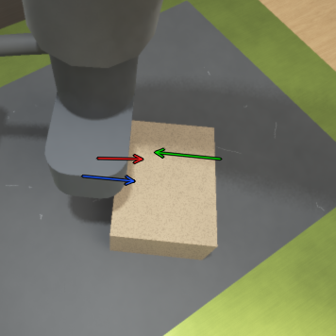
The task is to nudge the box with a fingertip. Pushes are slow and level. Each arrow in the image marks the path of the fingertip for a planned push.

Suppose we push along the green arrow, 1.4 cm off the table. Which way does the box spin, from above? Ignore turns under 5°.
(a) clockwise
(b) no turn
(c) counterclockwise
c
